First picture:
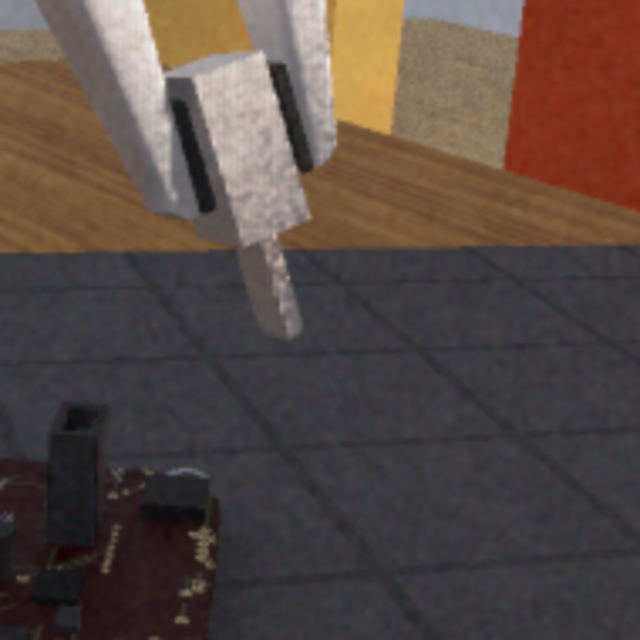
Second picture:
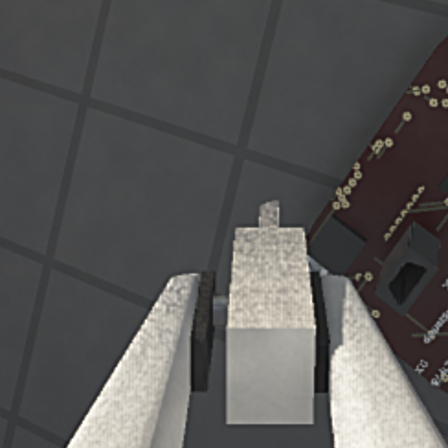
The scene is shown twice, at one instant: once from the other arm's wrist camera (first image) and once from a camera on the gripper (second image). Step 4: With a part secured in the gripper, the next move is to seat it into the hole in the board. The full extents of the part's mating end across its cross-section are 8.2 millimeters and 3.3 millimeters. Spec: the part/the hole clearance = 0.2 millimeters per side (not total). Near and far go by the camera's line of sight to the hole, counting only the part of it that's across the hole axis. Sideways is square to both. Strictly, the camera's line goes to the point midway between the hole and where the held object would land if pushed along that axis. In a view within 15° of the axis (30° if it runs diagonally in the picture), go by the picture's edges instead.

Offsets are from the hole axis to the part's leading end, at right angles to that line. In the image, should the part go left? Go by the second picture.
No
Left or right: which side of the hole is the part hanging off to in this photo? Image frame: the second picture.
left
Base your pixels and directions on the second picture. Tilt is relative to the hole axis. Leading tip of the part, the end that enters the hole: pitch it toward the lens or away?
Away
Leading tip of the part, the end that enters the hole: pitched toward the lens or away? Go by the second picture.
Toward the lens
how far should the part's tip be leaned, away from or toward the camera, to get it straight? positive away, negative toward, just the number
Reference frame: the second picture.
+3°
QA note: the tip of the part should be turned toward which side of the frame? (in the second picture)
Right
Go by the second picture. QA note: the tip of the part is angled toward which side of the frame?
Left
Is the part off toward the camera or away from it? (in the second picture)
toward
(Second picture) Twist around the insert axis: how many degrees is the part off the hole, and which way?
31°, counterclockwise
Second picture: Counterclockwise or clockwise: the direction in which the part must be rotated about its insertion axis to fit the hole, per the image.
clockwise
